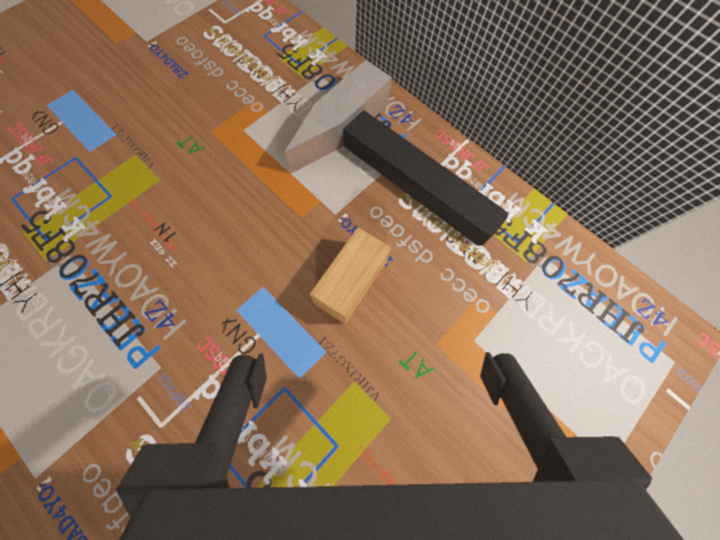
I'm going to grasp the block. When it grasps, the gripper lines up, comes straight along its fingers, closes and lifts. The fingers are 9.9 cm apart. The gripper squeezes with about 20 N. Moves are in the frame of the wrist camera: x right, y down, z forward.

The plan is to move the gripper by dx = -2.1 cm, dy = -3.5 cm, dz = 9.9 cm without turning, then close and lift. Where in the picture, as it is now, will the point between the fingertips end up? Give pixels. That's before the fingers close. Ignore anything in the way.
(341, 280)

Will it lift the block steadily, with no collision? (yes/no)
yes

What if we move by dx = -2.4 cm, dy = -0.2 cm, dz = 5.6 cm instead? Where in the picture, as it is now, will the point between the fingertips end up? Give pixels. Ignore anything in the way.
(333, 336)

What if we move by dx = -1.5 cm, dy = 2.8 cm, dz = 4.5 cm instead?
(346, 391)

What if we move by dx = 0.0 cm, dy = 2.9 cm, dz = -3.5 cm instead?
(379, 475)

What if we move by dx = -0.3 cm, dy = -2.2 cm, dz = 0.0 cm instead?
(369, 317)
